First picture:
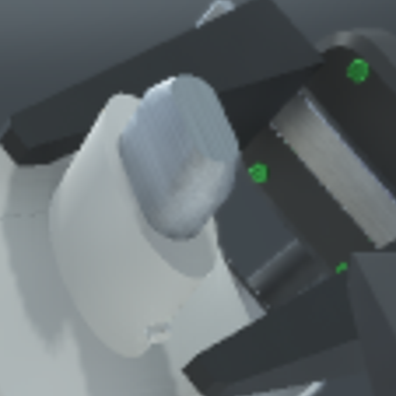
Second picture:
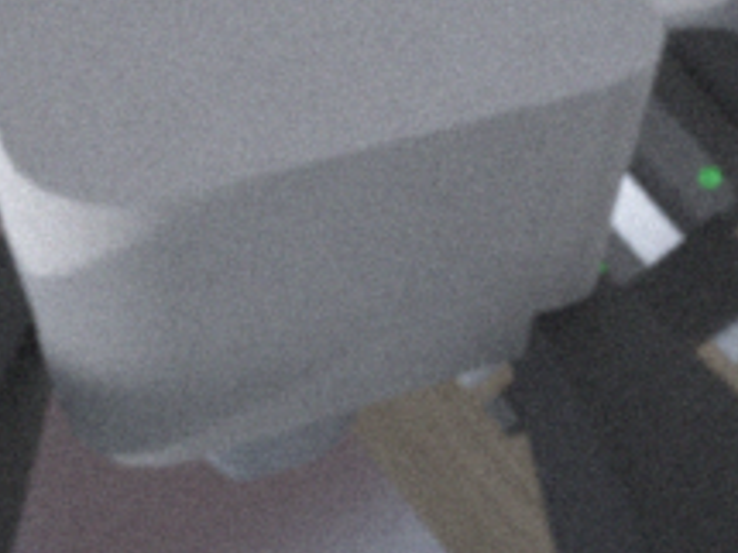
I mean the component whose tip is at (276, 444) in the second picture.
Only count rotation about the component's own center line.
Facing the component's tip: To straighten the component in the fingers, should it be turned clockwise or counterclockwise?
Counterclockwise
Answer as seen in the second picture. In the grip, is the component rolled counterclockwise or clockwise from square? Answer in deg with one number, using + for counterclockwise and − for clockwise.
+21
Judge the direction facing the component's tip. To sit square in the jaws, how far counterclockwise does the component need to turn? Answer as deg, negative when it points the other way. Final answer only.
+21
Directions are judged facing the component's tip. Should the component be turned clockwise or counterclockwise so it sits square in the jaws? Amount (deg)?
21 degrees counterclockwise
